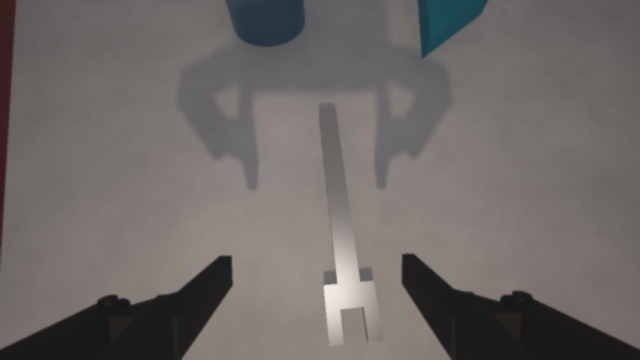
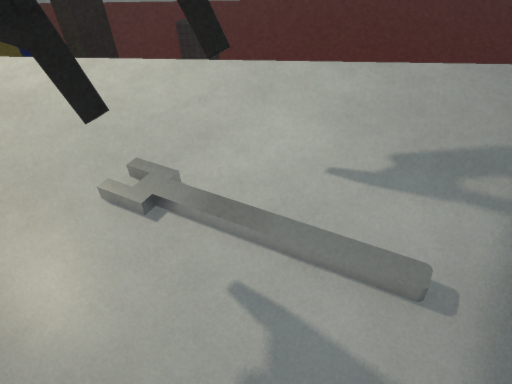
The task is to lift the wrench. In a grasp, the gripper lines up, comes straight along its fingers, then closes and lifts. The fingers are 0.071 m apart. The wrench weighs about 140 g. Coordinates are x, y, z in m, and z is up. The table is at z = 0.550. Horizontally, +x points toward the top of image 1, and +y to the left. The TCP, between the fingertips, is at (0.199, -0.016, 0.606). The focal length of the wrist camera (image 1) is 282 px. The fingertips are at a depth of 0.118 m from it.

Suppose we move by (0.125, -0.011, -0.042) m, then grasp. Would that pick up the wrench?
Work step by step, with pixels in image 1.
Open fingertips: (285, 102) and (380, 101)
Their height above the table: 0.014 m
Way in: clear.
Between the pads: nothing. They close 0.004 m short of it.
Answer: No

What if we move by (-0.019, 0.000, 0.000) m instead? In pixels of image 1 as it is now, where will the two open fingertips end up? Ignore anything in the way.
(225, 321) and (407, 319)

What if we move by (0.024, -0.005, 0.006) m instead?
(246, 210) and (409, 208)
